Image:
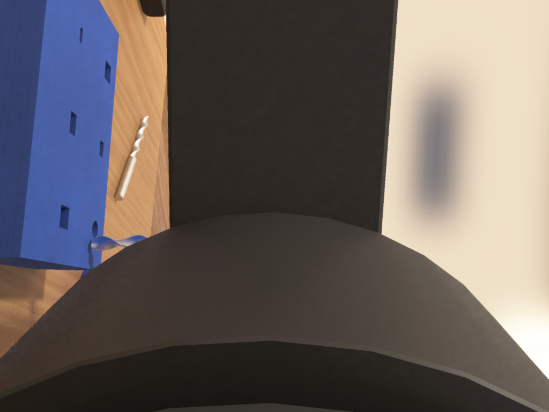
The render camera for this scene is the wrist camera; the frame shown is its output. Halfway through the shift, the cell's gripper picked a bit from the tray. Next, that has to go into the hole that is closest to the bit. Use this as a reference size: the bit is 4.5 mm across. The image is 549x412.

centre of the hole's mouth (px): (95, 229)
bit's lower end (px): (93, 243)
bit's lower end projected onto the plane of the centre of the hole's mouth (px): (89, 243)
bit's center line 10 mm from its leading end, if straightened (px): (125, 244)
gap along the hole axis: 1.2 mm

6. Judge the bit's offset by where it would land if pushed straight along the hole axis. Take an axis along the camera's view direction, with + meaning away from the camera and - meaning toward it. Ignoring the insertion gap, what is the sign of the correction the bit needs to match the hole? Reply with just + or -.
+
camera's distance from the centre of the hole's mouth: 18.9 cm

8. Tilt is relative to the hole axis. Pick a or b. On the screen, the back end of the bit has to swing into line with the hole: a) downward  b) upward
a

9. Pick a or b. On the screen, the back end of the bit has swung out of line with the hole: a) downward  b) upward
b
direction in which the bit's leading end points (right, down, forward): [-1.00, 0.04, 0.08]
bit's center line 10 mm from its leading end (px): (124, 242)

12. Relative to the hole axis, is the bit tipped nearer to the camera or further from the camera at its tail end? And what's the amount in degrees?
nearer, 5 deg
